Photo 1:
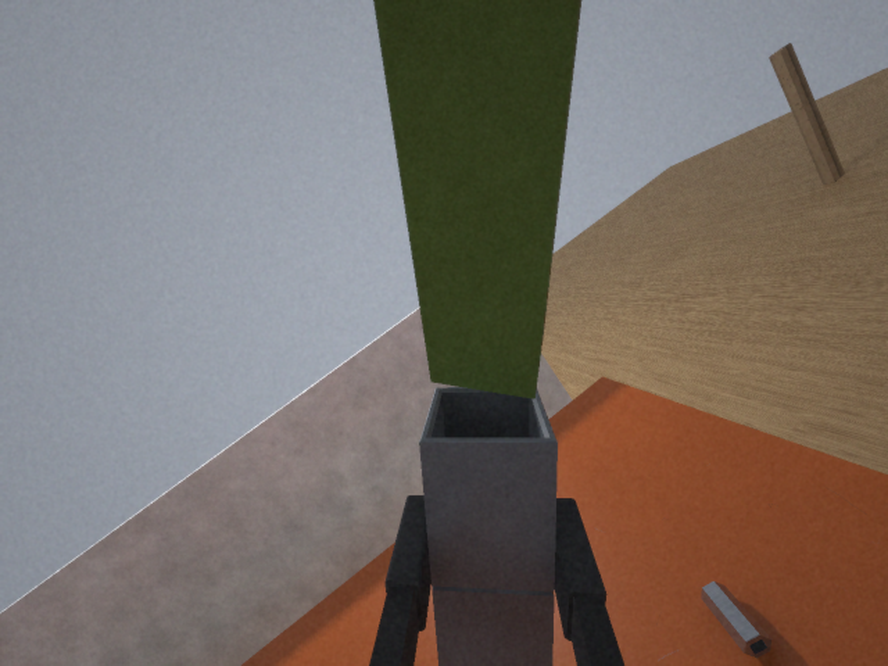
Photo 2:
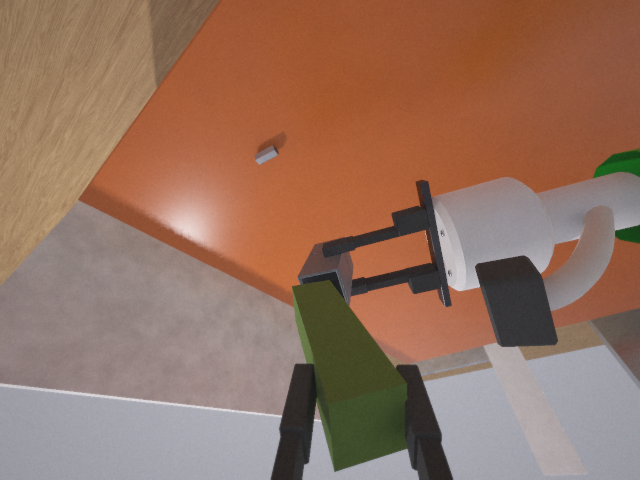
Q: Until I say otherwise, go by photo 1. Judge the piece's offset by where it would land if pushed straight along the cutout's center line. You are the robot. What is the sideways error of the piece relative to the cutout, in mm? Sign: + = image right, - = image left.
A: +1.9 mm
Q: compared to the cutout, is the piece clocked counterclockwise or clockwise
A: clockwise
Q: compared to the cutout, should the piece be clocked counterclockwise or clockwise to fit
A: counterclockwise
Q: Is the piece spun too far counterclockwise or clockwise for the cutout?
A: Clockwise
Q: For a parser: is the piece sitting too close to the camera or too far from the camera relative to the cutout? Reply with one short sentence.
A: It is too far from the camera.
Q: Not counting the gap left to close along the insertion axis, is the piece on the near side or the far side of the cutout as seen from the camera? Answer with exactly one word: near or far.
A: far
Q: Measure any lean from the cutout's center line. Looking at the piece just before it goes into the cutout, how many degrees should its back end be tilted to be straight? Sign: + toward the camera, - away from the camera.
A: -23°
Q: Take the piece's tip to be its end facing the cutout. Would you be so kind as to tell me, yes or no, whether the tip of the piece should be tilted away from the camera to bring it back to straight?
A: No
